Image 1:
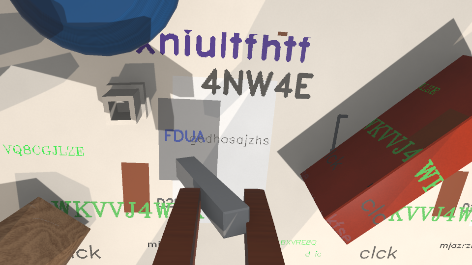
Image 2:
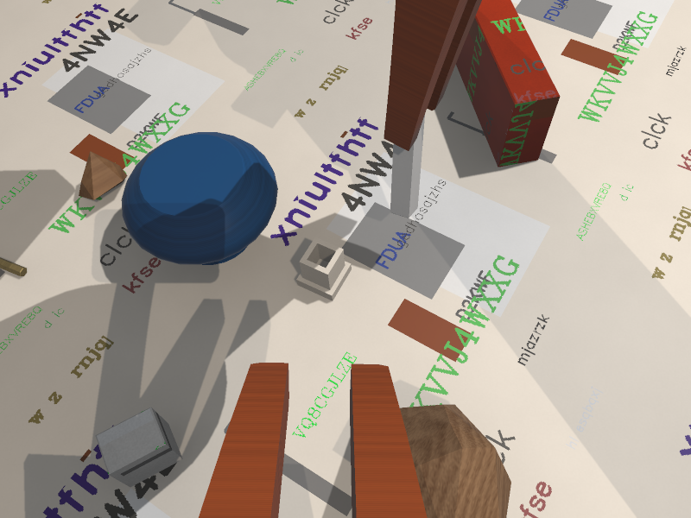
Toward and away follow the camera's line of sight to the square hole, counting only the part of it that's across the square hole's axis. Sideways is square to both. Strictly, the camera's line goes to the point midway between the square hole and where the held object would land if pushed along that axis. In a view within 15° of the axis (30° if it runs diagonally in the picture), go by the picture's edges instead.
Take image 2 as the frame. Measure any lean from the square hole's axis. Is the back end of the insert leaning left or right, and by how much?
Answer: Right, 2°
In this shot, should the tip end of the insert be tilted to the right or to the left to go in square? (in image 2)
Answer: It should be tilted to the right.
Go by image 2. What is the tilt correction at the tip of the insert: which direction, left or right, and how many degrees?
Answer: Right, 2°
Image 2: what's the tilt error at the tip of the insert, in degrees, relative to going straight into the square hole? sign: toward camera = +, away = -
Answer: +21°
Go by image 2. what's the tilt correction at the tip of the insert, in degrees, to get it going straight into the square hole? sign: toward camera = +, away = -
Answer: -21°
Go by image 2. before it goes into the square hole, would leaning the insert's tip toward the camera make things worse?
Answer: yes
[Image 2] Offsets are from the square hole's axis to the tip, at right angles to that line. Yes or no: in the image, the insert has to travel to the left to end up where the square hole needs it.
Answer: Yes
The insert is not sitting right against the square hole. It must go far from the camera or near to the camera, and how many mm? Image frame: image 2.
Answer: Near to the camera, by 13.7 mm.
